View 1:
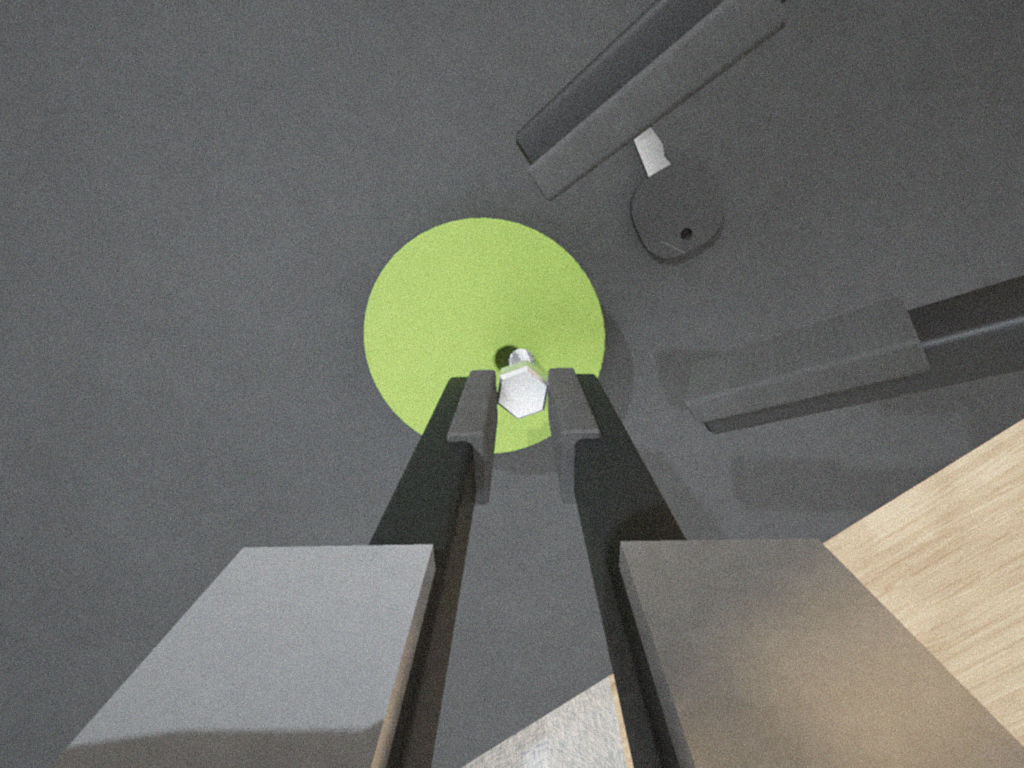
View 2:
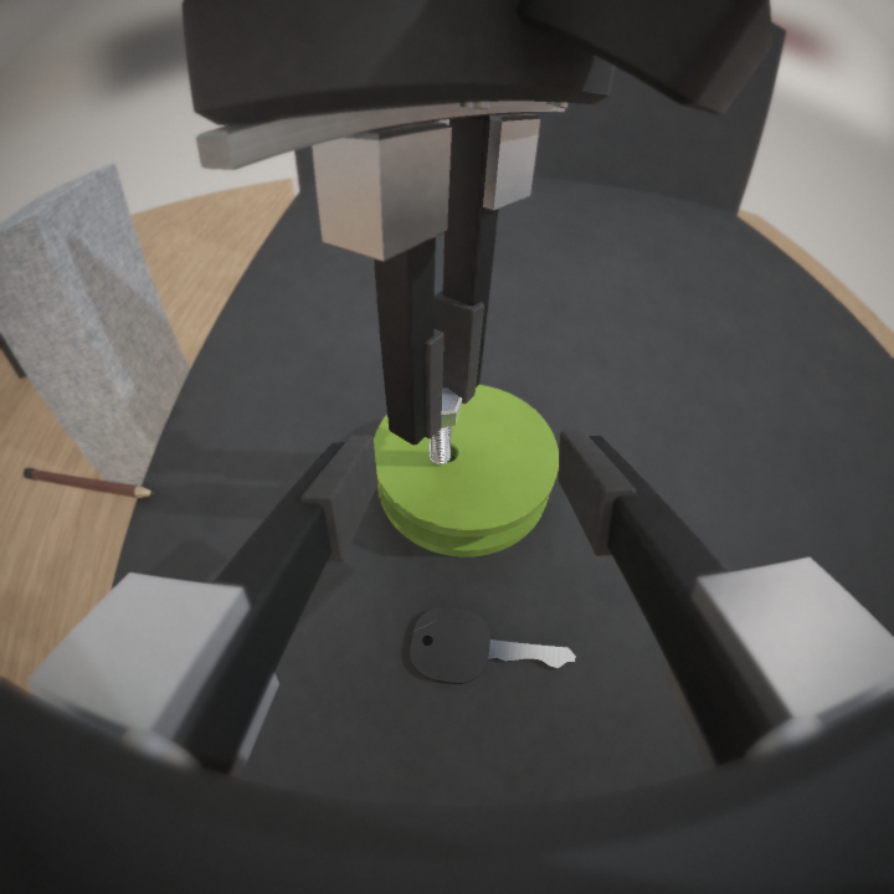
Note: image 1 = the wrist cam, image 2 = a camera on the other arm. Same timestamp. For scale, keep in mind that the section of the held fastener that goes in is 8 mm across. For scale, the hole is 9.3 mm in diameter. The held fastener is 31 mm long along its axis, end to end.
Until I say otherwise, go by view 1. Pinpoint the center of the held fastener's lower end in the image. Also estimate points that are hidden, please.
(521, 360)
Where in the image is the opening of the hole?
(509, 360)
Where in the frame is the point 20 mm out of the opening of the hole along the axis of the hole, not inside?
(507, 380)
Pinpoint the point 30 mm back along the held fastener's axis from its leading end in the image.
(522, 392)
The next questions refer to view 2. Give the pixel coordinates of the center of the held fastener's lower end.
(440, 457)
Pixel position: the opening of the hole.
(445, 452)
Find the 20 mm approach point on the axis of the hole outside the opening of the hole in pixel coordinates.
(446, 417)
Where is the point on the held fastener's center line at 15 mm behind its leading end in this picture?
(440, 431)
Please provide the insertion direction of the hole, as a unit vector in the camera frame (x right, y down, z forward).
[-0.04, 0.64, 0.77]
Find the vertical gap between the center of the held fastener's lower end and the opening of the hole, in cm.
0.1 cm
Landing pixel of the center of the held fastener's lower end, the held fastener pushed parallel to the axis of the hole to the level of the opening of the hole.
(440, 459)
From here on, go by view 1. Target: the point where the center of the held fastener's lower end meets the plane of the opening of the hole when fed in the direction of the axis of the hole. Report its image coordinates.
(521, 359)
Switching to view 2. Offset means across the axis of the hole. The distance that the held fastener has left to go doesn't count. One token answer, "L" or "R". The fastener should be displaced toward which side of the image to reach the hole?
R
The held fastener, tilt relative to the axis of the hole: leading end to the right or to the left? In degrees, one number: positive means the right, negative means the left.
-1
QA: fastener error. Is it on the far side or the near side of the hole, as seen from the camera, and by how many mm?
Near side, 3 mm
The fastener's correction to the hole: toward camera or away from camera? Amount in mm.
Away from camera, 3 mm.
